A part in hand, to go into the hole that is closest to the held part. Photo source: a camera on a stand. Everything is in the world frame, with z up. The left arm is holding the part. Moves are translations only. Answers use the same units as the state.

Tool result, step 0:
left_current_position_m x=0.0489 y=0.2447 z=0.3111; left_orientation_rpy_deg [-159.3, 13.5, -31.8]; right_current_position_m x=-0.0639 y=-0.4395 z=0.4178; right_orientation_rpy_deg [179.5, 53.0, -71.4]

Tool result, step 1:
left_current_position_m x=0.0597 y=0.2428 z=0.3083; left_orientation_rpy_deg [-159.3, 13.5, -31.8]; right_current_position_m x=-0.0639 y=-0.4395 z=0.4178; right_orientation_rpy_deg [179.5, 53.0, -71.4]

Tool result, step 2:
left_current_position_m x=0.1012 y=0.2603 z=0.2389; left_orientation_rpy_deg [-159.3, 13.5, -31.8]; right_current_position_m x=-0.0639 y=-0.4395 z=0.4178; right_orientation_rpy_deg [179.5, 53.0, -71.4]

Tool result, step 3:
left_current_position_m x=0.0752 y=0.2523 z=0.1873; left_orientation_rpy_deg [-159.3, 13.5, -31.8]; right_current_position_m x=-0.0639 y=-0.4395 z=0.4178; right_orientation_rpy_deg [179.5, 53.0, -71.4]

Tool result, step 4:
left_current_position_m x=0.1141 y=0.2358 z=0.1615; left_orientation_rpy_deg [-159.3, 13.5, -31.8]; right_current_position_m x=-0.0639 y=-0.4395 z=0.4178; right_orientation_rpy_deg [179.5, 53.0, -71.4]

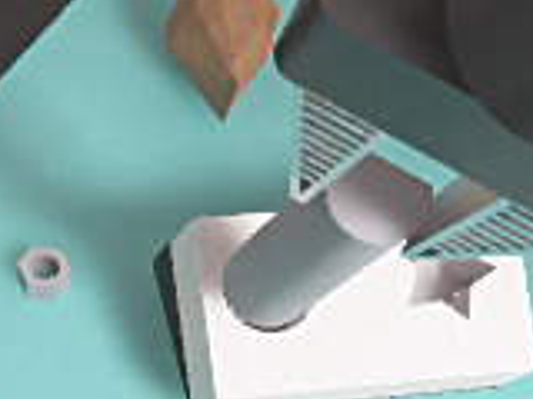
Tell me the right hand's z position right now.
0.4178
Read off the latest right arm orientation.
[179.5, 53.0, -71.4]
